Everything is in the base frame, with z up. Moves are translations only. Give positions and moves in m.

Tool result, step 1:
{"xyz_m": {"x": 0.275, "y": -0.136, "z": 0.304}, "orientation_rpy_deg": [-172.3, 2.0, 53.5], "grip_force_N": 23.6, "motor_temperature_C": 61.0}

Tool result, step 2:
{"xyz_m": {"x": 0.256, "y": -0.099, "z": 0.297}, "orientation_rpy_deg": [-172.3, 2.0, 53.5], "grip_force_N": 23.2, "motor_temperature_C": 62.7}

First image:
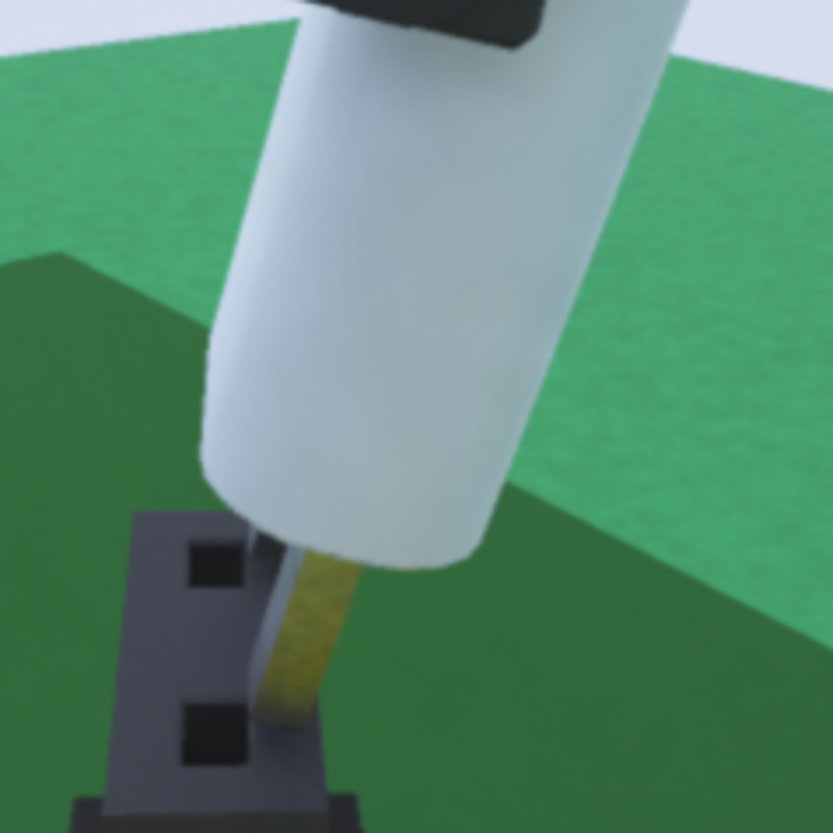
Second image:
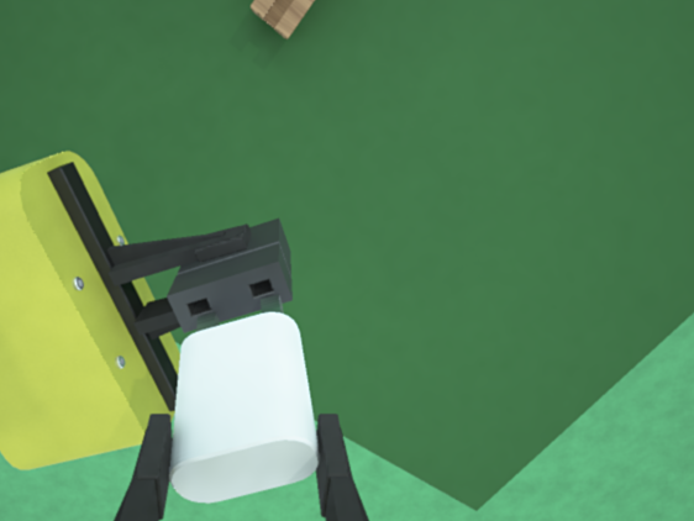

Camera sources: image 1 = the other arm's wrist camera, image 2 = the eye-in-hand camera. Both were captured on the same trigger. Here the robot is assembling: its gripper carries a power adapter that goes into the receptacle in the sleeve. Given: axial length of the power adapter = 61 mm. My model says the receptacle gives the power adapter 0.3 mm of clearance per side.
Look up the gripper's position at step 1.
{"x": 0.275, "y": -0.136, "z": 0.304}
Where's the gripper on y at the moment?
-0.099 m
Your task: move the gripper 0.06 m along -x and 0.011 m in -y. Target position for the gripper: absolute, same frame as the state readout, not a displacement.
{"x": 0.196, "y": -0.110, "z": 0.297}
